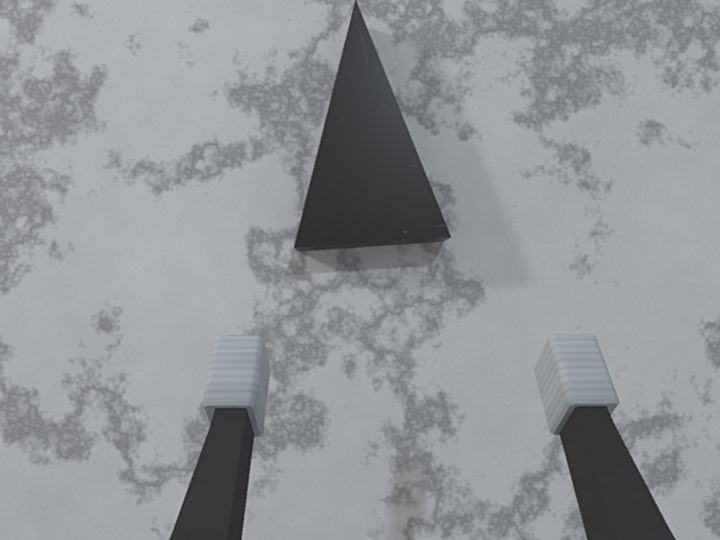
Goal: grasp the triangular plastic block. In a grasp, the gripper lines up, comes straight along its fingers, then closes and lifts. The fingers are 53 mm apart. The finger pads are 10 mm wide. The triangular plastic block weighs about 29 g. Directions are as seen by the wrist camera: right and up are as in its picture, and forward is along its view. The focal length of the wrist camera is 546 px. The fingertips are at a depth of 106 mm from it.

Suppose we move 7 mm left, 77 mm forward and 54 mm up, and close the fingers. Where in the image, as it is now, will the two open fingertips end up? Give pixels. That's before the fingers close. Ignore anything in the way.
(286, 156) and (444, 156)

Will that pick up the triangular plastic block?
Yes

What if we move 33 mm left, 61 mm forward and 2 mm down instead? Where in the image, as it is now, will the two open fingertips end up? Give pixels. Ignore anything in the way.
(194, 329) and (367, 329)
